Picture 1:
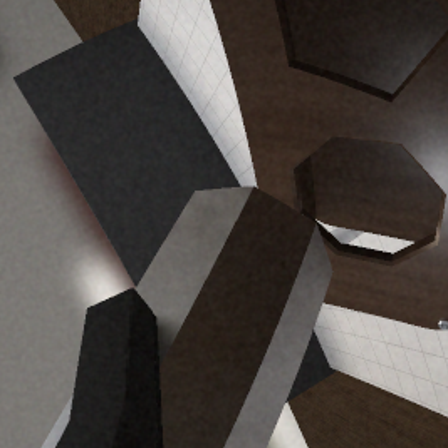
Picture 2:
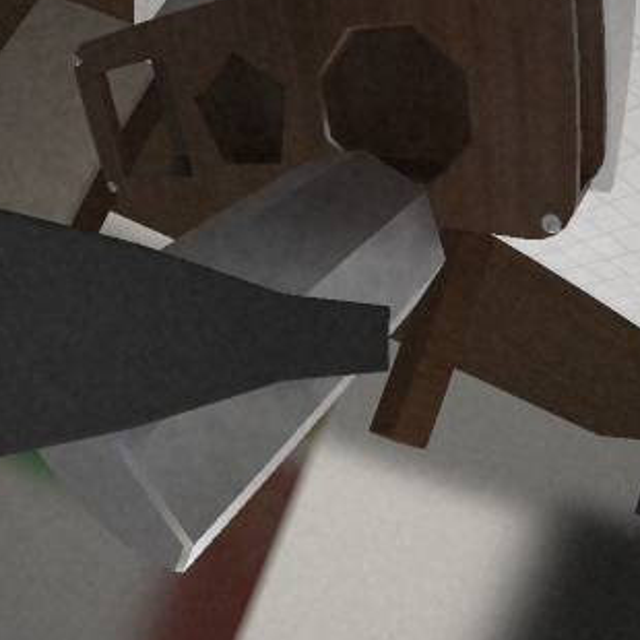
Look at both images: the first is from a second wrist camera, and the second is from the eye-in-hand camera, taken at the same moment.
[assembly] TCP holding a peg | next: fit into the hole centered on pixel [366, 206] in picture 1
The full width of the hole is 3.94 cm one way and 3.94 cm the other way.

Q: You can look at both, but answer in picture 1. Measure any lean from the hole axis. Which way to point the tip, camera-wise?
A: Away from the camera.
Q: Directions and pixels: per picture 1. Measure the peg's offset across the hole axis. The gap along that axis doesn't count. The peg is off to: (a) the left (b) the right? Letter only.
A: a
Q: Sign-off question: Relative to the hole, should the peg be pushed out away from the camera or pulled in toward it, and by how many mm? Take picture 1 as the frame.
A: In toward the camera, 9 mm
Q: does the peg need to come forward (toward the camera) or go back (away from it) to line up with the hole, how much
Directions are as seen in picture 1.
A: forward, 9 mm
